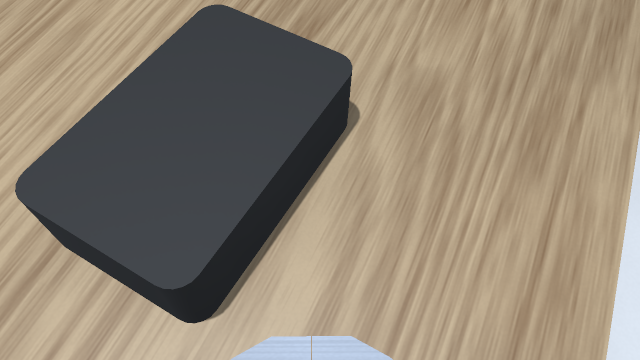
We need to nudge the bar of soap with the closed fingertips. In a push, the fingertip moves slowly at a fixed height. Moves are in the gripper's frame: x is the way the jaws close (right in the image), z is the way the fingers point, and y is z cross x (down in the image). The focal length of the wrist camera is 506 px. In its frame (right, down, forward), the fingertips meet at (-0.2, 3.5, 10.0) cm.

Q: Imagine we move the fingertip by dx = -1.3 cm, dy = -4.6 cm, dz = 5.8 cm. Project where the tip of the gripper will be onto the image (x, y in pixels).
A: (265, 80)

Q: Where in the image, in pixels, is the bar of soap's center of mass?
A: (206, 147)

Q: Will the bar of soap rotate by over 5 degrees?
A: Yes
